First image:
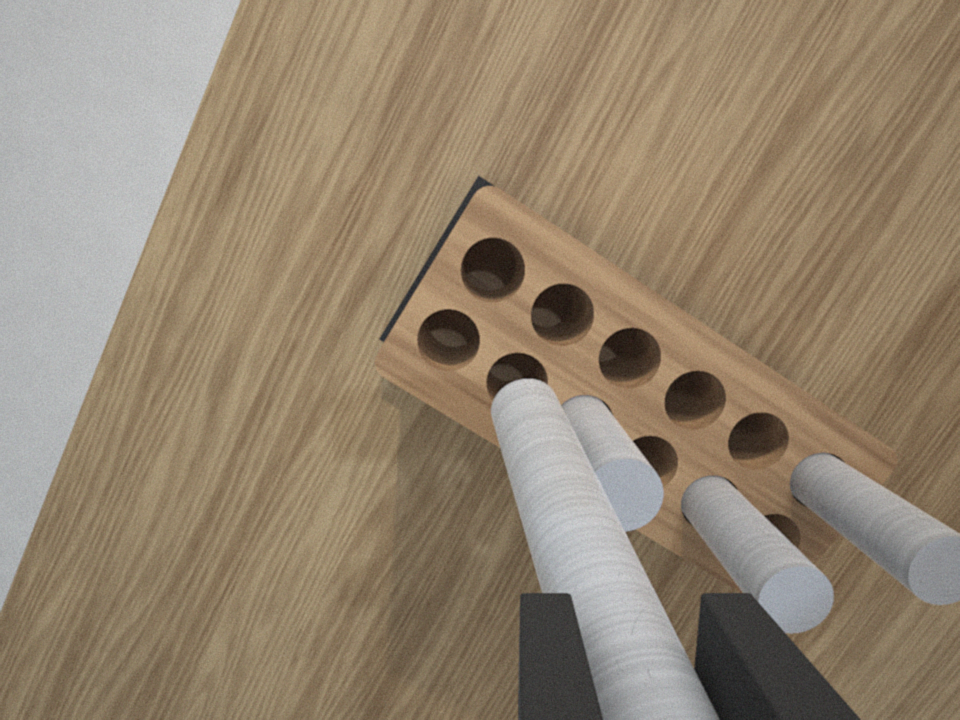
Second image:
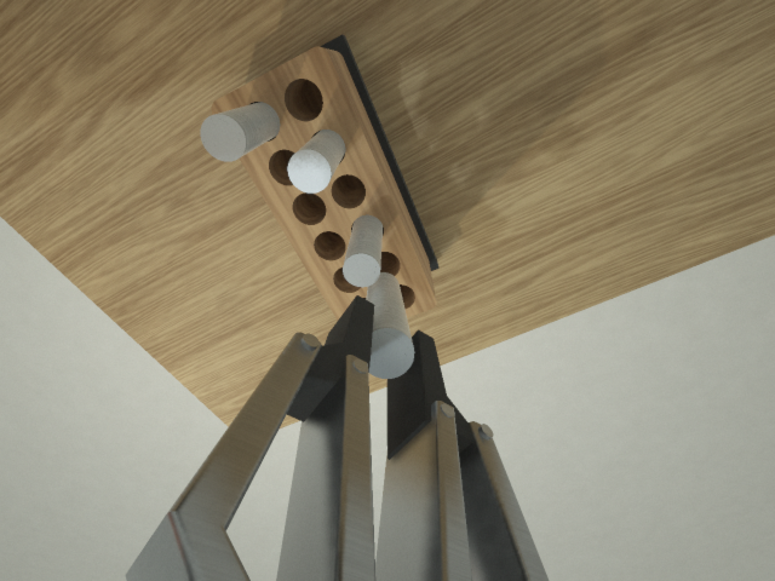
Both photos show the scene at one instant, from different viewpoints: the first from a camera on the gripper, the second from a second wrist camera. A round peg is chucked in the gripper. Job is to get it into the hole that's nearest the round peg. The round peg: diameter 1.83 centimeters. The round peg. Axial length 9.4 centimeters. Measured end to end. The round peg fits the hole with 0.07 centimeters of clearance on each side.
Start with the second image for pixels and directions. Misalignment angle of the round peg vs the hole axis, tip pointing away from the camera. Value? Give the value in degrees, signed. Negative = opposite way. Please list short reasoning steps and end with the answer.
If it were straight, the round peg would be seen about 30° from end-on
It's seen about 14° from end-on
Its back end leans 30 - 14 = 16° nearer to the camera, so its tip points further from the camera
Final answer: +16

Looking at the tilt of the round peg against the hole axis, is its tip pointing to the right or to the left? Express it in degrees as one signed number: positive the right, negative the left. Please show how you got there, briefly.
Tip at [383, 288]
50 mm back along its center line: [385, 314]
If it were straight, that would be at [381, 342]
The difference has a component of 2.3 px to the right
At about 2.22 px/mm, that's 2.3 / 2.22 = 1.0 mm
Its back end leans asin(1.0 / 50) = 1° that way, so its tip points to the left
Final answer: -1

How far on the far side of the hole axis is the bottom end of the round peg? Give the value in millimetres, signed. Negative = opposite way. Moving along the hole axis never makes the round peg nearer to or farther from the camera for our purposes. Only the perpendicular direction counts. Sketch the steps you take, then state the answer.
The second image: tip at [383, 288], hole at [384, 265]
The first image: tip at [524, 408], hole at [517, 382]
Let g be the gap along the axis, d the offset away from the second image's camera, and s the offset to the right in the second image
s ≈ -0.1 mm
In the second image it looks 12.7 mm out along the axis: 0.45 g + 0.89 d = 12.7
In the first image it looks 7.2 mm out along the axis: 0.26 g - 0.93 d + 0.27 s = 7.2
Solving: g = 28.1 mm, d = 0.1 mm
Final answer: +0.1
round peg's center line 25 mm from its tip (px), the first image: [546, 464]
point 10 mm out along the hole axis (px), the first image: [519, 391]
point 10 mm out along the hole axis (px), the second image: [384, 273]
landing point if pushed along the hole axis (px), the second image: [384, 265]
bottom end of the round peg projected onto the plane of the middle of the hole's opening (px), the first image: [517, 382]
